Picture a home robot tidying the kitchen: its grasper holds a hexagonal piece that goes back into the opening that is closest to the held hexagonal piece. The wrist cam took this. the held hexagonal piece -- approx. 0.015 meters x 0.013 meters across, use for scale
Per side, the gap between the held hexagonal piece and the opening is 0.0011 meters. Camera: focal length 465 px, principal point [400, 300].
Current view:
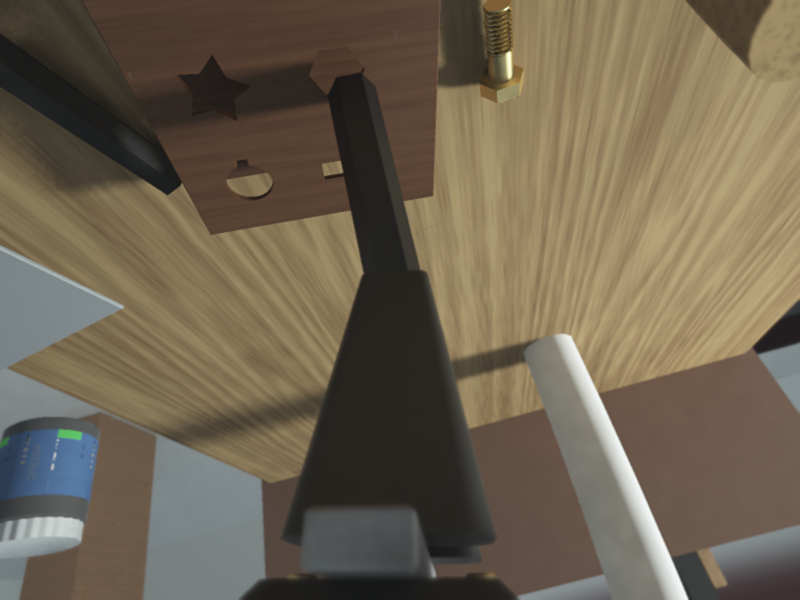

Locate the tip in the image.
[351, 91]
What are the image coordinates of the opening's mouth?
[336, 73]
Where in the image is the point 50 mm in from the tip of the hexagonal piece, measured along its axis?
[383, 235]
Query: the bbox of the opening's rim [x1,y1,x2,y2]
[309, 46, 363, 97]
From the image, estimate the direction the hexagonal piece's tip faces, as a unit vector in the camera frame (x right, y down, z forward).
[-0.21, -0.93, 0.32]
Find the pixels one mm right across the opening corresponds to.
3.3
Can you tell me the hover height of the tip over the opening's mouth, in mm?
5.0 mm
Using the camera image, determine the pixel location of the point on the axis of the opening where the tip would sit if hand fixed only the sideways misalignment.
[338, 82]
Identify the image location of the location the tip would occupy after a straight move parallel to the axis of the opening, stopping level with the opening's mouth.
[349, 82]
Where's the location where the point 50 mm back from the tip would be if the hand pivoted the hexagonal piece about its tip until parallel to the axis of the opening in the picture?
[381, 205]
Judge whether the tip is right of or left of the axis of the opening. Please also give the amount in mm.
Right, 3.1 mm
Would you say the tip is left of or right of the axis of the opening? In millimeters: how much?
Right, 3.1 mm
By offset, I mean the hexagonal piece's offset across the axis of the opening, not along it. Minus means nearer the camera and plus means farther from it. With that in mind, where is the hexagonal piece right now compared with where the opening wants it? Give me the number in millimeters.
+3.7 mm
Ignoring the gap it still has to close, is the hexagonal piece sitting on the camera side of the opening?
No
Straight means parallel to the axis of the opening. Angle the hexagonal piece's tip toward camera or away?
away
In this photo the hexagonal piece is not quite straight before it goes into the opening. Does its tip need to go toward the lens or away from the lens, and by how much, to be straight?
Away from the lens, 15°
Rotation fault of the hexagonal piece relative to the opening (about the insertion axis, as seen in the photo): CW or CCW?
CCW
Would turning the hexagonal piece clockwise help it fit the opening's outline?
Yes.
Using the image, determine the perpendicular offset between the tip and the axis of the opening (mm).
4.8 mm
